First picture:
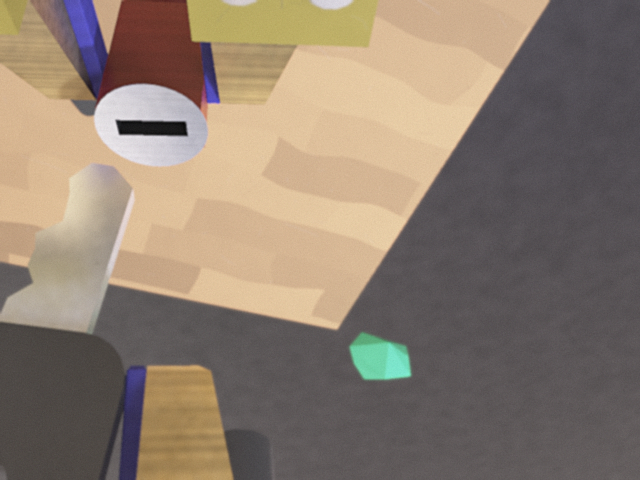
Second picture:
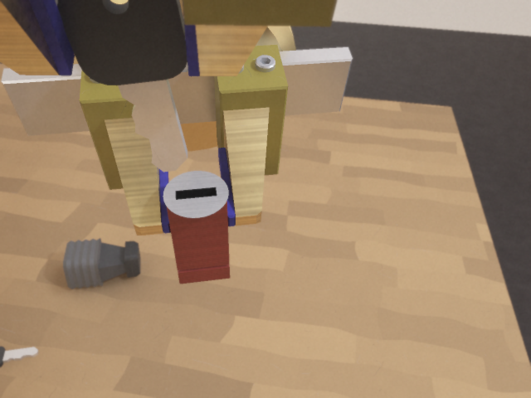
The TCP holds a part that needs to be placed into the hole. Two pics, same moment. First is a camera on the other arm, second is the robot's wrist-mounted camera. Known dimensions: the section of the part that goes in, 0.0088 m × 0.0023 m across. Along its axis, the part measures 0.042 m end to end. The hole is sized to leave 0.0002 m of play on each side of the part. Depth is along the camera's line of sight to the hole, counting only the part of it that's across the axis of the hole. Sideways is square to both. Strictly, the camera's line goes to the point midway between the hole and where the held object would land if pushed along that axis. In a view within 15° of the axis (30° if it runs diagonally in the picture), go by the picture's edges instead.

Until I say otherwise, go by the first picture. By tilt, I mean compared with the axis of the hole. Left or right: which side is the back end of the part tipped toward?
Left

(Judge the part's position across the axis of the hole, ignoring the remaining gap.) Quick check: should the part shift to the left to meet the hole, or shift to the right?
It should shift to the right.

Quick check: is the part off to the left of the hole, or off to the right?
It's off to the left.

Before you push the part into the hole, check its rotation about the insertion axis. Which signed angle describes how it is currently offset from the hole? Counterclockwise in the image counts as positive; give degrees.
-5°

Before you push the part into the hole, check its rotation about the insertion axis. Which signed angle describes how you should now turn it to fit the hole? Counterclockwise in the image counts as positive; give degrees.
+5°
